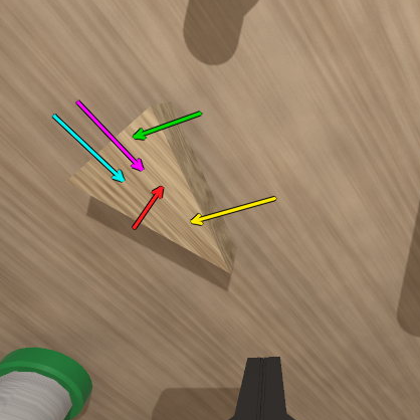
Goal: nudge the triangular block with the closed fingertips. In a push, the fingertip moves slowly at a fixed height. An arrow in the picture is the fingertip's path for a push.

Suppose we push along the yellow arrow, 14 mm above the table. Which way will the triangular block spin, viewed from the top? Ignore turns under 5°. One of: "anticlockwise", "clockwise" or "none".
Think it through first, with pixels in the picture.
The push goes from (274, 198) to (192, 221).
In the picture, it goes mostly left.
The center of mass is at (162, 185). Projected to the push's height, it's at (165, 182).
The push's line passes below the center of mass.
Pushing left, below the center of mass, turns it clockwise.
Answer: clockwise
